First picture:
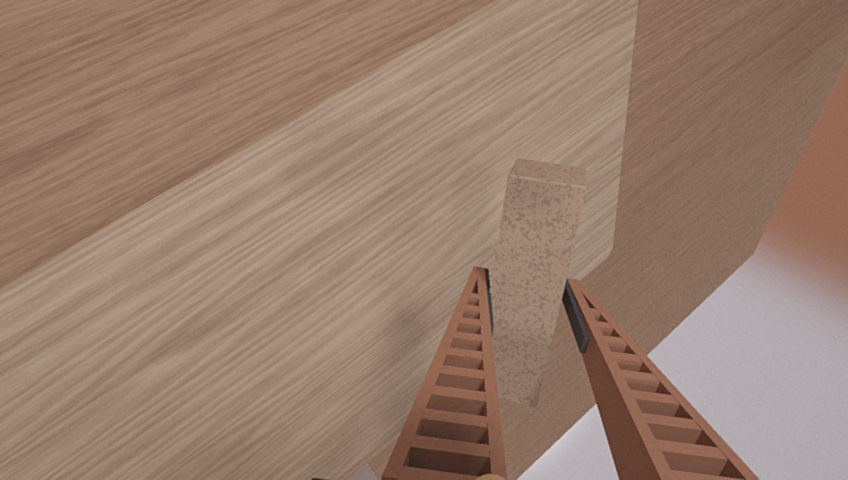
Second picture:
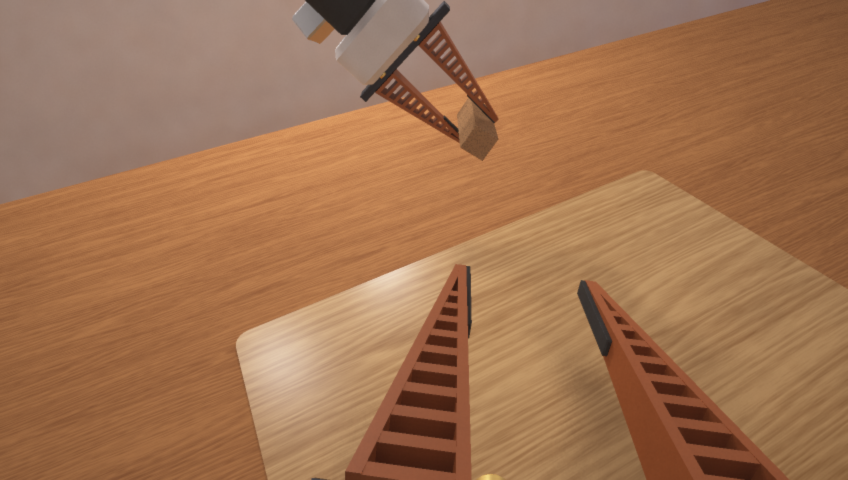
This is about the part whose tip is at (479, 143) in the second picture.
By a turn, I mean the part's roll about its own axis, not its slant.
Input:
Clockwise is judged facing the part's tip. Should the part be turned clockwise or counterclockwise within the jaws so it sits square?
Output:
clockwise
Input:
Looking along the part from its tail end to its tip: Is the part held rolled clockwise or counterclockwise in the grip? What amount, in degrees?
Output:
12.9° clockwise
